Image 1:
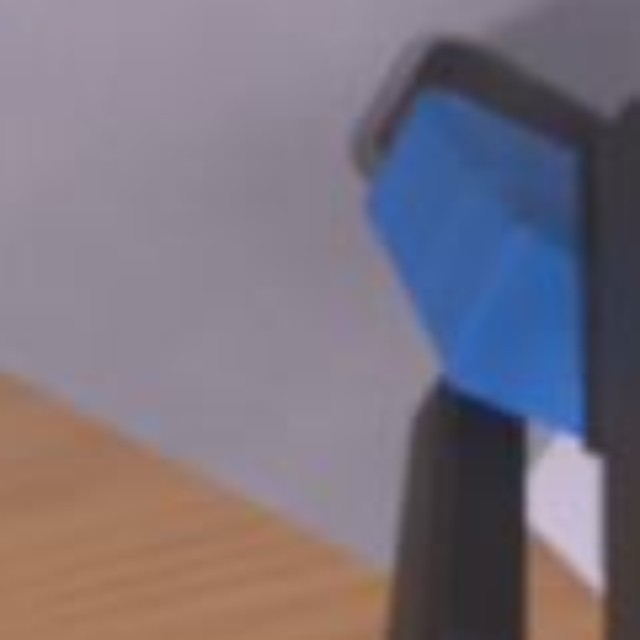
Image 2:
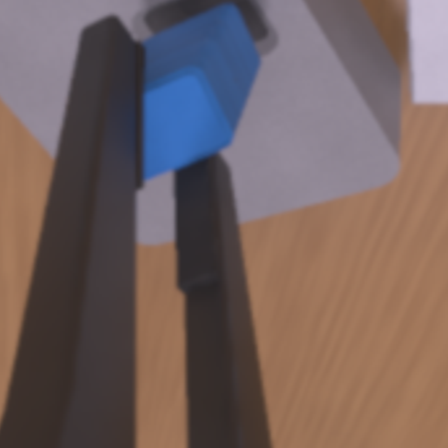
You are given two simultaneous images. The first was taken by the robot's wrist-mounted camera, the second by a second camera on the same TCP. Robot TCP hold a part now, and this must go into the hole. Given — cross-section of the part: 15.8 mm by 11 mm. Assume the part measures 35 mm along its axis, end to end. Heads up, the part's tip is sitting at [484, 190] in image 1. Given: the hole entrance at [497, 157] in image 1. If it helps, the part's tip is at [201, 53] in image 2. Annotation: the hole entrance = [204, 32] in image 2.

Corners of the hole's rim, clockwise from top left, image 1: [434, 39], [635, 155], [556, 268], [361, 159]
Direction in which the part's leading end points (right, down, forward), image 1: [-0.23, -0.34, 0.91]
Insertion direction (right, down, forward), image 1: [0.15, -0.58, 0.80]
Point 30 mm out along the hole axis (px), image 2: [175, 180]
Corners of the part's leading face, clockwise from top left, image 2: [145, 44], [231, 5], [258, 62], [173, 99]
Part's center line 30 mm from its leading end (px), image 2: [165, 116]
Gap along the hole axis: 4 mm
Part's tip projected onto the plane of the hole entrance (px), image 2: [205, 34]
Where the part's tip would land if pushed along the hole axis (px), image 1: [495, 160]

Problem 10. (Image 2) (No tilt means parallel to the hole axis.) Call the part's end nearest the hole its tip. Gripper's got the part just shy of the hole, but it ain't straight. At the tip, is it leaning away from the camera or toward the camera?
Away

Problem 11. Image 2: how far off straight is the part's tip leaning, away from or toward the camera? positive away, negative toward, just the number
+26°

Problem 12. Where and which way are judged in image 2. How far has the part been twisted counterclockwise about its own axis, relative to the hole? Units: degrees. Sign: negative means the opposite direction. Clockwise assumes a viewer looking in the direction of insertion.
0
